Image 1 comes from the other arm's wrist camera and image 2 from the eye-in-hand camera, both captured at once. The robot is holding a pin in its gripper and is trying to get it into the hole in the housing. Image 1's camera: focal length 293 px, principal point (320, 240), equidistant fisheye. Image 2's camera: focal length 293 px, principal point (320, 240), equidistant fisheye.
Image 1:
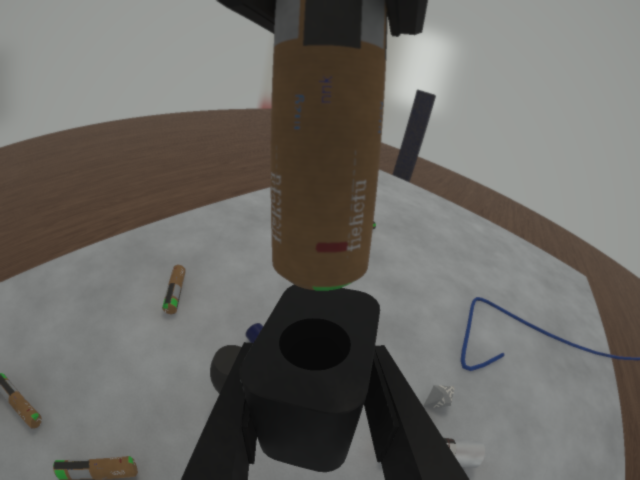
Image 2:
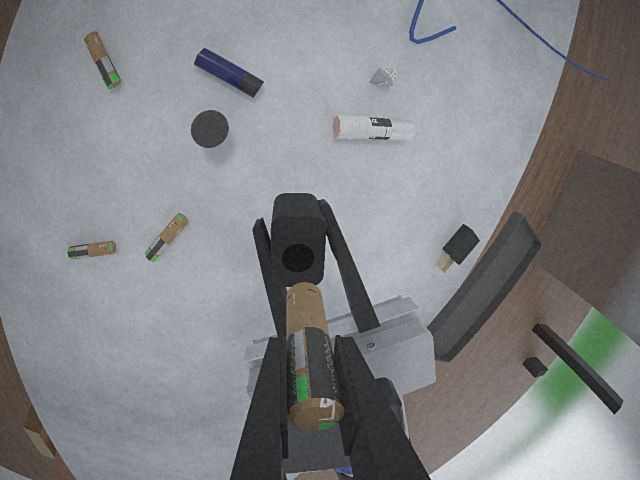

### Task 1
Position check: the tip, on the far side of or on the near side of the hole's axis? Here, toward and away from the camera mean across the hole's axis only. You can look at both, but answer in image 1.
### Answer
Near side

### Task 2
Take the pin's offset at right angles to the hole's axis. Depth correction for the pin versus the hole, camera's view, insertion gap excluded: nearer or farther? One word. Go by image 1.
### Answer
farther

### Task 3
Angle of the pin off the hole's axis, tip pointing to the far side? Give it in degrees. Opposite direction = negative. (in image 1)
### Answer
-4

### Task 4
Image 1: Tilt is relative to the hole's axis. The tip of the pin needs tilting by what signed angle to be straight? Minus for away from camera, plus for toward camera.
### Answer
-4°

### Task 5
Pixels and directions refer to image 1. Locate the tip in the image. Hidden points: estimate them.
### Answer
(319, 270)

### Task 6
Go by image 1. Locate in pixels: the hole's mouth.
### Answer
(315, 342)

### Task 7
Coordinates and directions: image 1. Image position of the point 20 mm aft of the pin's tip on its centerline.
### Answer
(327, 98)

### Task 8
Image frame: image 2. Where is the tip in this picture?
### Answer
(304, 295)

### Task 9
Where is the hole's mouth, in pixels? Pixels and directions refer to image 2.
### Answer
(298, 258)

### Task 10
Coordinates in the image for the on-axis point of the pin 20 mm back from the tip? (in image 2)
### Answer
(307, 333)

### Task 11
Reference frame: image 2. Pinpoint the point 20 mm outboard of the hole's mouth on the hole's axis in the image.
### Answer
(300, 288)

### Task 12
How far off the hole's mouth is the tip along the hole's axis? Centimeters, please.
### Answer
1.8 cm

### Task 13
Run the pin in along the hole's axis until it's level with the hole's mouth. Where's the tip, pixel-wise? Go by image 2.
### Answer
(301, 268)

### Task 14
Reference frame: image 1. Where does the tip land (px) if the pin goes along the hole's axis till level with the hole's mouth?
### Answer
(315, 362)
